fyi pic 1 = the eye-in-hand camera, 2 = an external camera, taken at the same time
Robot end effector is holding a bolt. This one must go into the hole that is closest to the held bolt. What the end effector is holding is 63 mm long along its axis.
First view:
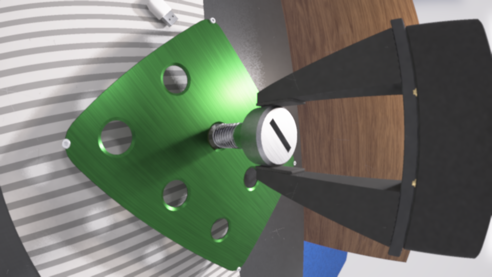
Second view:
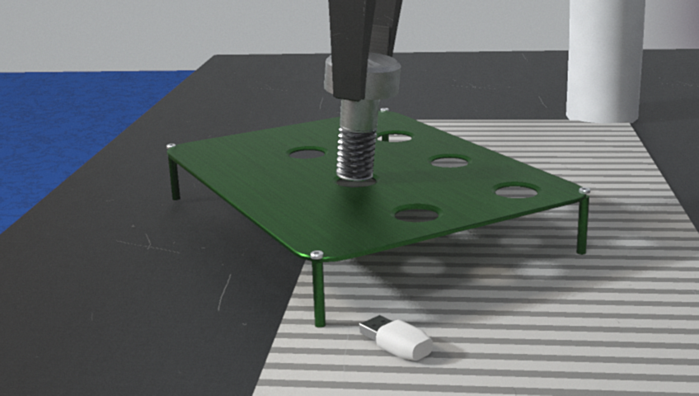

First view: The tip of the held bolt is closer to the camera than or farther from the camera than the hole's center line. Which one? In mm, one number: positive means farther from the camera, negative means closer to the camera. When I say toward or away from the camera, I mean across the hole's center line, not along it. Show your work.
The first view: tip at (221, 135), hole at (219, 136)
The second view: tip at (354, 175), hole at (356, 179)
Let g be the gap along the axis, d the offset away from the first view's camera, and s the offset downward in the first view
s ≈ -0.6 mm
In the first view it looks 2.0 mm out along the axis: 0.64 g + 0.76 d = 2.0
In the second view it looks 2.0 mm out along the axis: 0.95 g + 0.1 d + 0.3 s = 2.0
Solving: g = 2.2 mm, d = 0.8 mm
Answer: 0.8

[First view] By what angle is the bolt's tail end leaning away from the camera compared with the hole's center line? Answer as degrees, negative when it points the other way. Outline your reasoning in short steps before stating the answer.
If it were straight, the bolt would be seen about 41° from end-on
It's seen about 35° from end-on
Its tail end leans 41 - 35 = 6° closer to the camera, so its tip points farther from the camera
Answer: -6
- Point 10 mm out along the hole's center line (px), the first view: (227, 136)
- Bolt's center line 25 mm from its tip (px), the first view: (241, 135)
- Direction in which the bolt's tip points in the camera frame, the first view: [-0.66, -0.01, 0.75]
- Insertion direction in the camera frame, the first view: [-0.74, -0.02, 0.68]
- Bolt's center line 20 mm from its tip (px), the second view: (357, 139)
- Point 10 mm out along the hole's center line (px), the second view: (355, 161)
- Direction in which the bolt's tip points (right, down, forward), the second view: [-0.07, 0.93, 0.37]
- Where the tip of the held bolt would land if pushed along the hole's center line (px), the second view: (354, 179)
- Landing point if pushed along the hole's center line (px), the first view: (220, 135)
